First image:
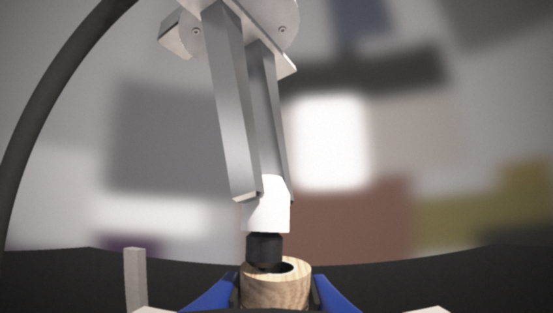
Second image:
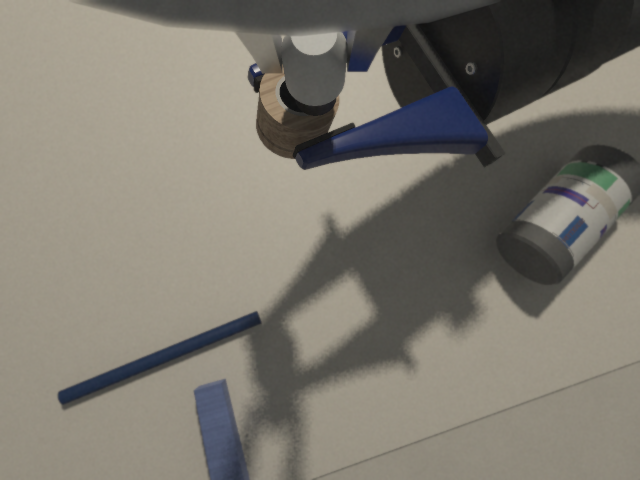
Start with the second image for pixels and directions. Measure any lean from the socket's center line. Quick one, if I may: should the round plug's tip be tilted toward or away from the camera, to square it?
Toward
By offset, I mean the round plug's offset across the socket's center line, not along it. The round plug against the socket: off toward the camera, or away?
toward the camera
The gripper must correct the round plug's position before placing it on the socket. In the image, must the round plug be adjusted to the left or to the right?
To the left
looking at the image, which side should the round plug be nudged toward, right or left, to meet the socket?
left
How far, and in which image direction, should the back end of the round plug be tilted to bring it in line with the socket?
10° to the right
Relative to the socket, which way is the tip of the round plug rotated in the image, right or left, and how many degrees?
Right, 10 degrees
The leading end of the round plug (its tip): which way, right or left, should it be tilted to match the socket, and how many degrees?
Left, 10°
